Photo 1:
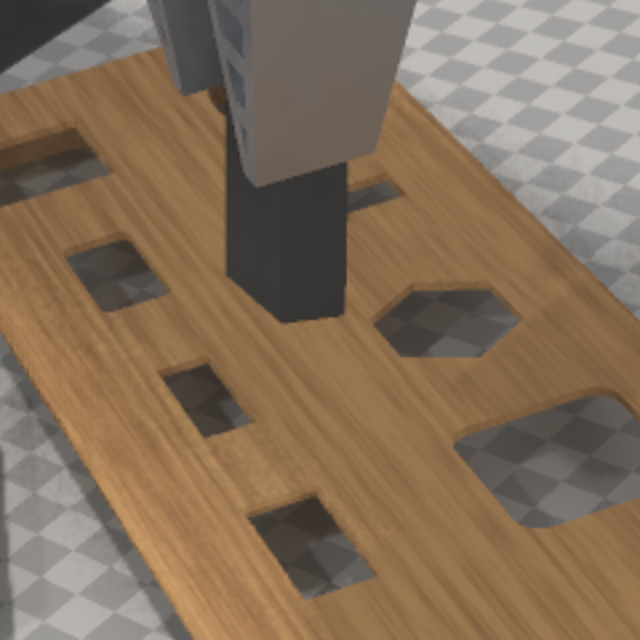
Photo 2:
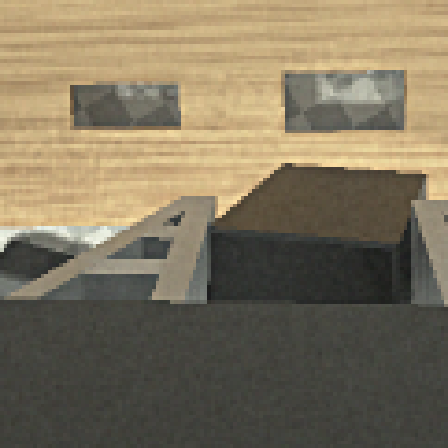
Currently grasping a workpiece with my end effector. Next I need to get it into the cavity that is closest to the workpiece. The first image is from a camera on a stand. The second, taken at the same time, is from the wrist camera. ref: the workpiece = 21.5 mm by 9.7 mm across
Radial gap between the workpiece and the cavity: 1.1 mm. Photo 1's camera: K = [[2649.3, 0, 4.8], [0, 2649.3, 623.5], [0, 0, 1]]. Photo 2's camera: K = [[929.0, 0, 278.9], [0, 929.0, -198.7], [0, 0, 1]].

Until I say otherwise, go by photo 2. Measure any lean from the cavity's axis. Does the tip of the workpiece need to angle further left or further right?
Further left

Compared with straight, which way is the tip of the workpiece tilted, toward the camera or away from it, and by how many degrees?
Away from the camera, 11°

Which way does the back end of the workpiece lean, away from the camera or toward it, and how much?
Toward the camera, 11 degrees.

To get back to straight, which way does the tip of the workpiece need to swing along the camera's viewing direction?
Toward the camera
